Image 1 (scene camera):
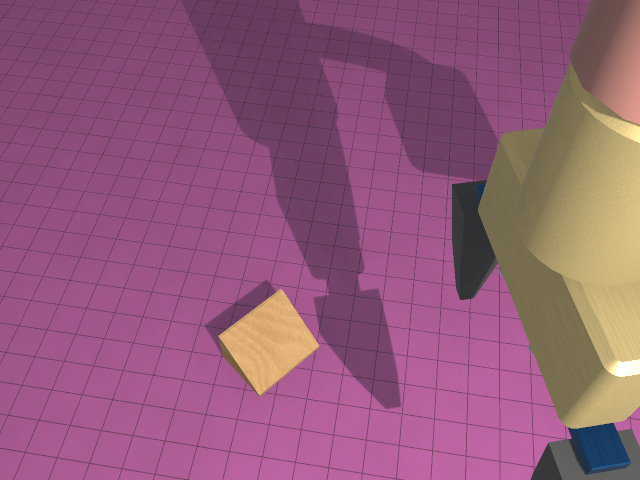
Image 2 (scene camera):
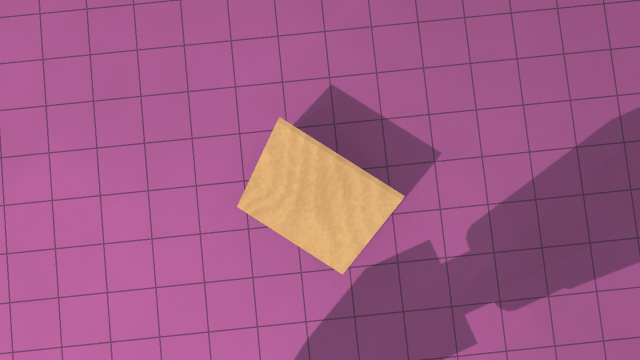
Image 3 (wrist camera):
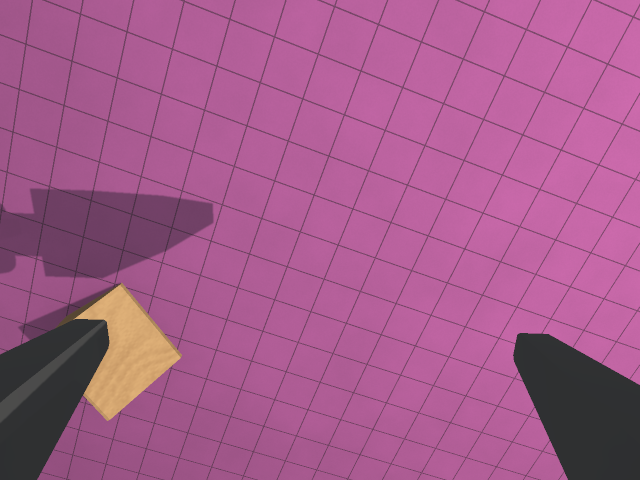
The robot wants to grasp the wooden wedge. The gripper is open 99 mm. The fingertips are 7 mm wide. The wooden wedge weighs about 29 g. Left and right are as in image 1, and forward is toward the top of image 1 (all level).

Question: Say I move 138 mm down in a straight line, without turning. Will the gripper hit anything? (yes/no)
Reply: no
